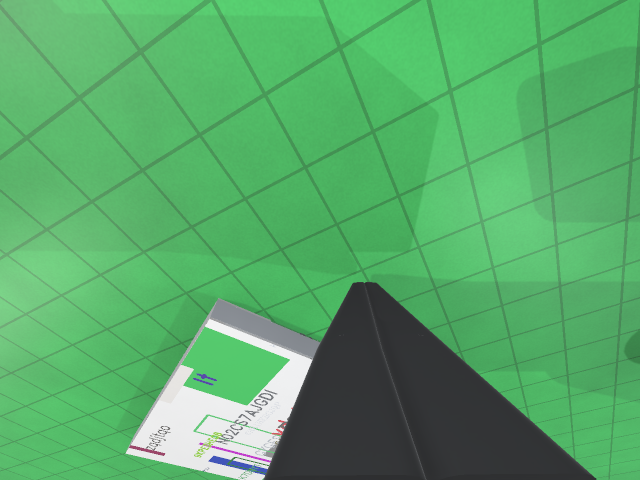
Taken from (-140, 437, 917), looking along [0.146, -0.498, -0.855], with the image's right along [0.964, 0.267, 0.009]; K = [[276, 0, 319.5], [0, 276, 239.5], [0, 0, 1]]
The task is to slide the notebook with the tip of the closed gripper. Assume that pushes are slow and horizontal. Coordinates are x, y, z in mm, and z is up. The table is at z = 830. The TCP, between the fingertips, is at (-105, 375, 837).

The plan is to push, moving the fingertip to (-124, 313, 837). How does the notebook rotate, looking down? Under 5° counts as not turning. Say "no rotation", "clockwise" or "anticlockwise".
no rotation

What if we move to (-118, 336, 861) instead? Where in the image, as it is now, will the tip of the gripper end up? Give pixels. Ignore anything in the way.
(302, 401)

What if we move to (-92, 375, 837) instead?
(395, 293)
